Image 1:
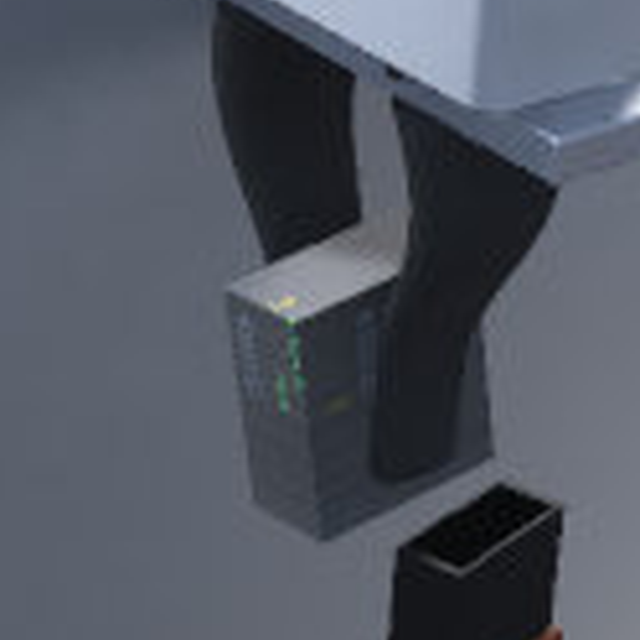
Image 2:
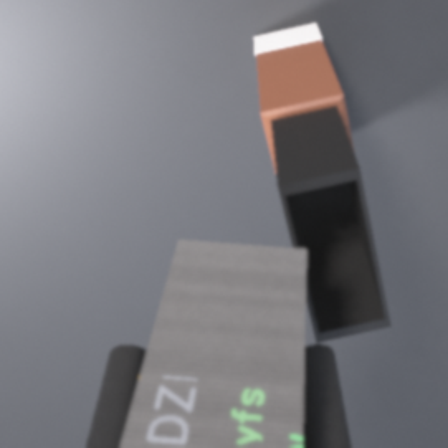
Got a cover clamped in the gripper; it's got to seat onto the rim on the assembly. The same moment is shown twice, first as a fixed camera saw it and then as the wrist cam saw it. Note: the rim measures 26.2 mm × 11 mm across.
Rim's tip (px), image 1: [480, 525]
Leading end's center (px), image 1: [374, 483]
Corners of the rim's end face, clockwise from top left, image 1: [395, 548], [501, 477], [564, 503], [459, 576]
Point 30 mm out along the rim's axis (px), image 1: [499, 334]
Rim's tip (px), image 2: [337, 259]
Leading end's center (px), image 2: [239, 332]
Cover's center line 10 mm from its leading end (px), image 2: [230, 400]
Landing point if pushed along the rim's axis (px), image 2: [239, 314]
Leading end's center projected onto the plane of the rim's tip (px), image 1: [373, 503]
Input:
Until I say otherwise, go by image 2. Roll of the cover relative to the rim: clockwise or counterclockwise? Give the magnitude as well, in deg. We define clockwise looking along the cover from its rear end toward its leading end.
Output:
15° clockwise
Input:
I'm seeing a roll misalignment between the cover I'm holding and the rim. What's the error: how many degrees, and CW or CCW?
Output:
15° CW
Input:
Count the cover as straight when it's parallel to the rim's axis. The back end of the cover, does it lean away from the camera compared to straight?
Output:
Yes
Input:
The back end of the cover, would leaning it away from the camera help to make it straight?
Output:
No
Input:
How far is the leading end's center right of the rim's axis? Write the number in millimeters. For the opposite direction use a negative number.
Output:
-14.2
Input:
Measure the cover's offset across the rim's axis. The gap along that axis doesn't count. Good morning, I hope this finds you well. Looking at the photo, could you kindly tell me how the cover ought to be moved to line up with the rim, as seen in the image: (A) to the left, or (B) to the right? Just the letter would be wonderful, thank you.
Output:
B
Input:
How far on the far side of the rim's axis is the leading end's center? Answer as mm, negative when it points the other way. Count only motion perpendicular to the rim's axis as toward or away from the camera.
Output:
7.1
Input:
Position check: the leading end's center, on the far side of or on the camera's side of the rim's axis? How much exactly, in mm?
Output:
7.1 mm to the far side
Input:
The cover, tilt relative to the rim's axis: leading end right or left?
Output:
Right
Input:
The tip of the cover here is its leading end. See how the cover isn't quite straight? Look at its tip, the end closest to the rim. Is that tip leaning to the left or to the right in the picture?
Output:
Right
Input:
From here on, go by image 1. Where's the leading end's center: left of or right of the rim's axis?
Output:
Left
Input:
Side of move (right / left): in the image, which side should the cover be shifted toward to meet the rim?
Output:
Right
